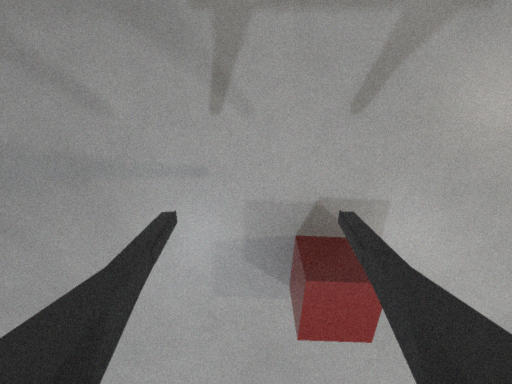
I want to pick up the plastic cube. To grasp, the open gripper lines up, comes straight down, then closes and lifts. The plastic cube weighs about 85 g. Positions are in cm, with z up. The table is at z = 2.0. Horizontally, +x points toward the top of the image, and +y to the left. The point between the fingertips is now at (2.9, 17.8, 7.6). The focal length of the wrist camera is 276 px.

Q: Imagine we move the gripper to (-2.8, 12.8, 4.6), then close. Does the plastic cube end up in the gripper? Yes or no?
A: Yes

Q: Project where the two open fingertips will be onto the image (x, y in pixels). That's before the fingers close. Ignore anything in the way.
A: (279, 273) and (393, 273)

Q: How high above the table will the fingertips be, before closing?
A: 2.6 cm
